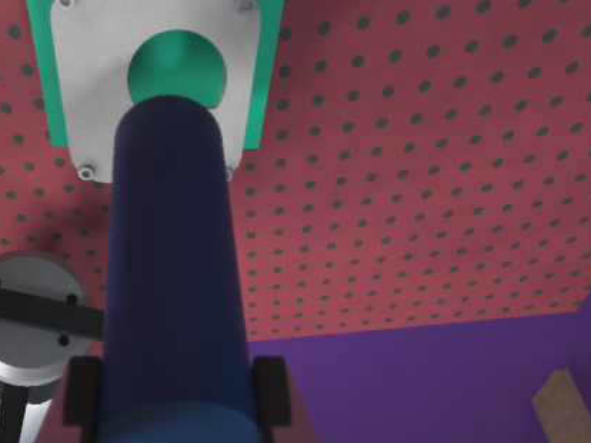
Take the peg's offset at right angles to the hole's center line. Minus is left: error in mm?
-4 mm
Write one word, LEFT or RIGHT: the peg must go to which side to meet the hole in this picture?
RIGHT
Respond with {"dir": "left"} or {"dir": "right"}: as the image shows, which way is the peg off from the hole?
{"dir": "left"}
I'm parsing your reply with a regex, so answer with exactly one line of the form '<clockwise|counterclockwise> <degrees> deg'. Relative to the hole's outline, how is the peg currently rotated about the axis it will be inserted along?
counterclockwise 2 deg
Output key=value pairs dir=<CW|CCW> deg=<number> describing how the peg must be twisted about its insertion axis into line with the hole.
dir=CW deg=2
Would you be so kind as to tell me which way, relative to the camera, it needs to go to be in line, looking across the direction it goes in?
Toward the camera
